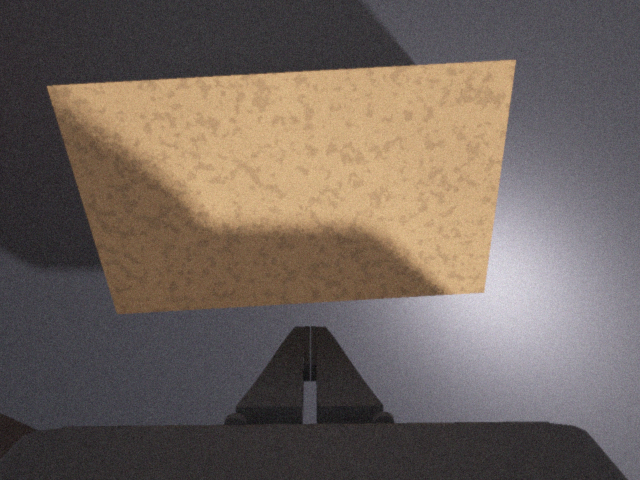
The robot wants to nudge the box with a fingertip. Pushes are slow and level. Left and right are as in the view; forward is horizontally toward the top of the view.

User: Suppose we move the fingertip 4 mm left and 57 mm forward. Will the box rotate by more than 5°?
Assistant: No

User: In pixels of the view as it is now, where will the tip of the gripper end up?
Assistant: (297, 187)

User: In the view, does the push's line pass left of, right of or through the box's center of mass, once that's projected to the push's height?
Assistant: Through it
